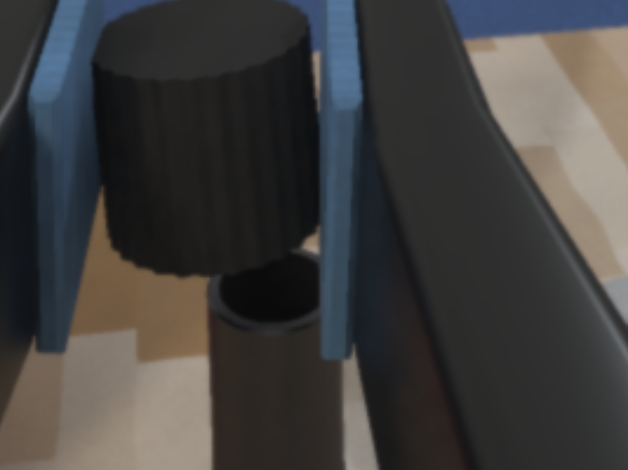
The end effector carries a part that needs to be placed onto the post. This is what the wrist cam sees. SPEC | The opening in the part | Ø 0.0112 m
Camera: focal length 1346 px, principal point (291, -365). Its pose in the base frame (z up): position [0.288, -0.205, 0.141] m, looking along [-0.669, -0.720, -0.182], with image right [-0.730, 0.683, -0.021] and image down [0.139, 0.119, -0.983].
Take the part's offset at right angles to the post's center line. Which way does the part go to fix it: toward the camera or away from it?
Away from the camera, 2 mm.
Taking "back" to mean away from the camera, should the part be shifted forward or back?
back
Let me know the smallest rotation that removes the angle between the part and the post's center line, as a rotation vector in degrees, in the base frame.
[-7, 1, 0]
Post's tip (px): (274, 285)
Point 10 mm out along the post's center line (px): (270, 165)
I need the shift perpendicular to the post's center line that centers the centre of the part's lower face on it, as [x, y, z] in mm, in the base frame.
[-4.3, 1.2, 0.0]
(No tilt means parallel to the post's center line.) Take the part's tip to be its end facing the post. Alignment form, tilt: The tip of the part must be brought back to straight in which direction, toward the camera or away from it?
The tip must be brought back 5° away from the camera.
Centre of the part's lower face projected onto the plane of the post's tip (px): (220, 304)
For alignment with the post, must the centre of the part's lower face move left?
No
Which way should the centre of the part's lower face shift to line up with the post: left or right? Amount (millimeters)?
4 mm right
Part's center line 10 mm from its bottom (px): (204, 84)
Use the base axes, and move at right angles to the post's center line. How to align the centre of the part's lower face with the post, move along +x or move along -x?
-x
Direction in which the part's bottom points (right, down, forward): [0.09, 0.99, 0.09]
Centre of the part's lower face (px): (217, 215)
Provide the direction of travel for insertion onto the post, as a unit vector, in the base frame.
[0.00, 0.00, -1.00]
